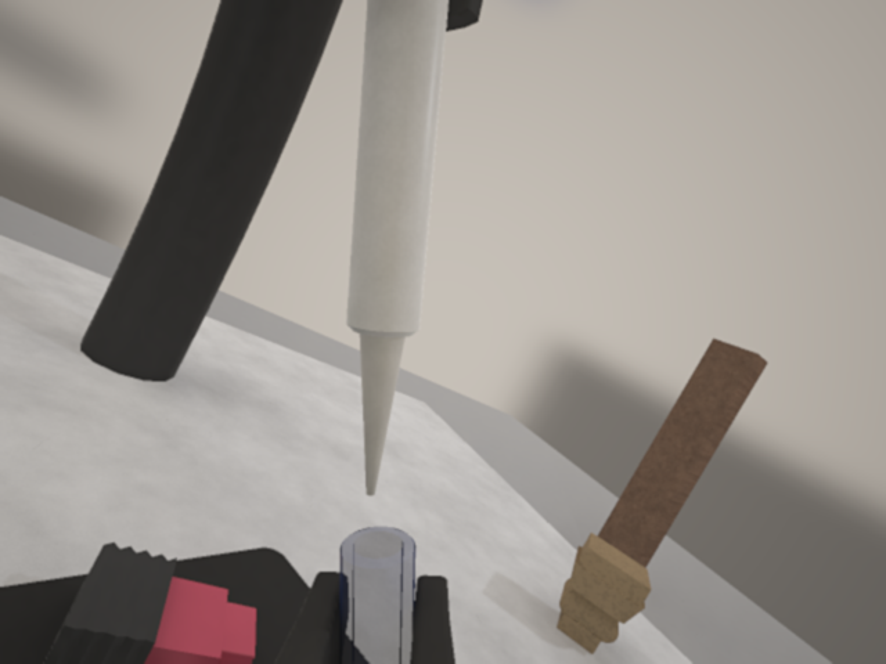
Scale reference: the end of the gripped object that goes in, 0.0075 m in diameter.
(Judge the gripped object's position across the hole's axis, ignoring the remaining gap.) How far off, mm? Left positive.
1 mm
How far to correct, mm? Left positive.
-1 mm
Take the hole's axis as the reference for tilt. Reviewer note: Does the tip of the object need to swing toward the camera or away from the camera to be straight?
The tip needs to swing 1.7° toward the camera.
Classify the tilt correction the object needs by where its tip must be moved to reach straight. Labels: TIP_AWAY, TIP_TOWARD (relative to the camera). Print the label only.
TIP_TOWARD
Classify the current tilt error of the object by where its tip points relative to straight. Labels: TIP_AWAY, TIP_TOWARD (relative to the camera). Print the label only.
TIP_AWAY
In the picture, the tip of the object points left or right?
left
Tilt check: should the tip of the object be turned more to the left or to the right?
right
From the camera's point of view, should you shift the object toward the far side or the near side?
The near side
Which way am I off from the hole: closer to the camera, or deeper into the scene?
Deeper into the scene.
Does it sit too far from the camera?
Yes.
